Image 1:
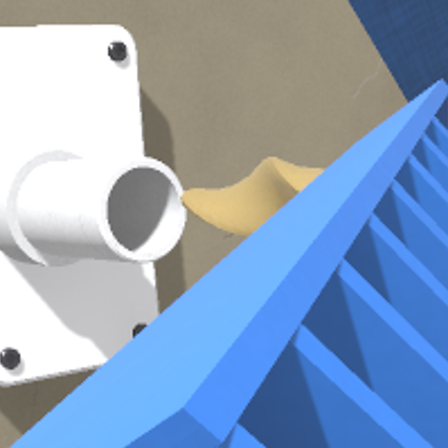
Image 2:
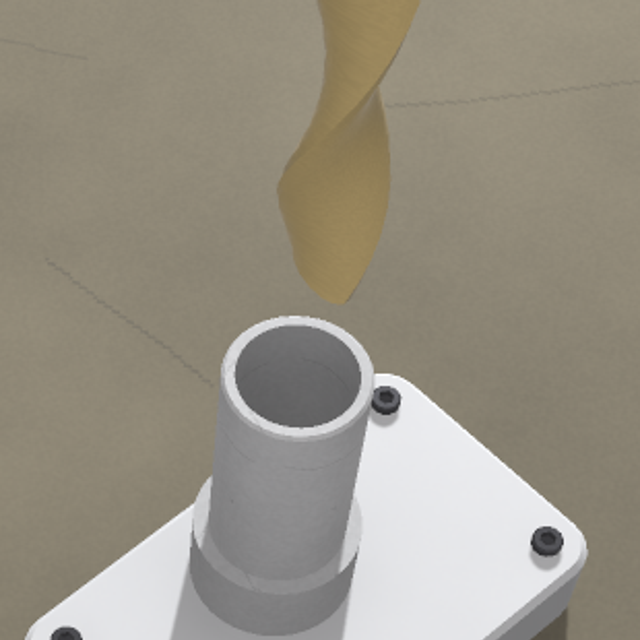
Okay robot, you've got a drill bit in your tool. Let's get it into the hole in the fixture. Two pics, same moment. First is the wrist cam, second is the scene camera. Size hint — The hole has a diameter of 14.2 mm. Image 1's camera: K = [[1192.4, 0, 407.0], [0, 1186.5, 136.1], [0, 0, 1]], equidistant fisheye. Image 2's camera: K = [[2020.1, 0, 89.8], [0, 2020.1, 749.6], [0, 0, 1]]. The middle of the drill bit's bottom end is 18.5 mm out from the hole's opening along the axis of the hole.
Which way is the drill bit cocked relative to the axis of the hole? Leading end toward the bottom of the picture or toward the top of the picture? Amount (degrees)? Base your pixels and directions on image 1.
5 degrees down
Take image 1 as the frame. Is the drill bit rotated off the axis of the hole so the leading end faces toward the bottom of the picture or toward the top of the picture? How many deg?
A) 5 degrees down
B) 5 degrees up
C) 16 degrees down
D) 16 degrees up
A
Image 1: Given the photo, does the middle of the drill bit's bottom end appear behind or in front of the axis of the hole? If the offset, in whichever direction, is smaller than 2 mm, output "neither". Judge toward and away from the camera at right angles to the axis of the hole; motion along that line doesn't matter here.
neither
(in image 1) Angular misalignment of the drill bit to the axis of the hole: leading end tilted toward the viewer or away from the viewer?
away
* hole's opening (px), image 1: (144, 210)
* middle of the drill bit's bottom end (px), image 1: (212, 207)
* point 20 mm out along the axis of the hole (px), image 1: (214, 211)
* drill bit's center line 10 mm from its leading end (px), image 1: (247, 201)
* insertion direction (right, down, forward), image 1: [-0.70, 0.04, 0.71]
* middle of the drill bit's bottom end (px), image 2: (321, 268)
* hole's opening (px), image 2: (297, 375)
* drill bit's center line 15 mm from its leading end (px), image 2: (338, 152)
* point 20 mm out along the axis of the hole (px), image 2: (314, 257)
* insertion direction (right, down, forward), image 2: [0.01, 0.44, 0.90]
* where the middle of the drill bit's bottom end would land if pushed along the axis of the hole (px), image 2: (306, 376)
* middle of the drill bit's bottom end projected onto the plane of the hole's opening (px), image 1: (147, 206)
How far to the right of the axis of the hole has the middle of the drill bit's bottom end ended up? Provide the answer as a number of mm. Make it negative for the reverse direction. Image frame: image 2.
0.9
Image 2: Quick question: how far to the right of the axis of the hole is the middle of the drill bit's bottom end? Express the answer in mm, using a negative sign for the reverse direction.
0.9
